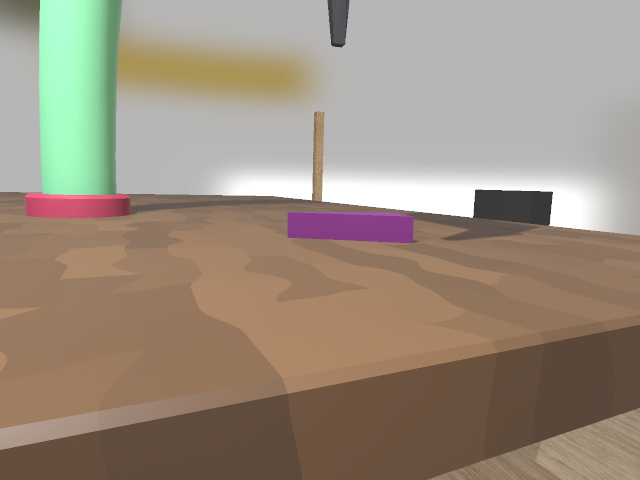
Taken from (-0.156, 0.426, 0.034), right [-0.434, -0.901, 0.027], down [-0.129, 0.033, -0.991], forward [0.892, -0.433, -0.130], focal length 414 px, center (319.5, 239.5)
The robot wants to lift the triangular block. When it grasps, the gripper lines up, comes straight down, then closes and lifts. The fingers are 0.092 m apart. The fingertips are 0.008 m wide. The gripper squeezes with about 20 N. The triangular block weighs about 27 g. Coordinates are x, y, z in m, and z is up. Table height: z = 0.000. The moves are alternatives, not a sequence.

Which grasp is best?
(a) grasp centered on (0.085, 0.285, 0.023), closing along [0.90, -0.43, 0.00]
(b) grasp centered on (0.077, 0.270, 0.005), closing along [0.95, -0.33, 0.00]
(b)

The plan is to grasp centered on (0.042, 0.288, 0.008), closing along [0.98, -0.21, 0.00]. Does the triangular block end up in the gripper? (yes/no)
no

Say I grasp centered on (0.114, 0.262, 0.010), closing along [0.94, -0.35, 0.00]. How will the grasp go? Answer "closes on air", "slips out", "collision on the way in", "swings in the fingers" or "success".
collision on the way in

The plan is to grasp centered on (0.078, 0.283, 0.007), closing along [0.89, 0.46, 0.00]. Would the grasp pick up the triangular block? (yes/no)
yes

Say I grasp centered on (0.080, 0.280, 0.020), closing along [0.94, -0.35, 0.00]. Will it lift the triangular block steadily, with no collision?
No.
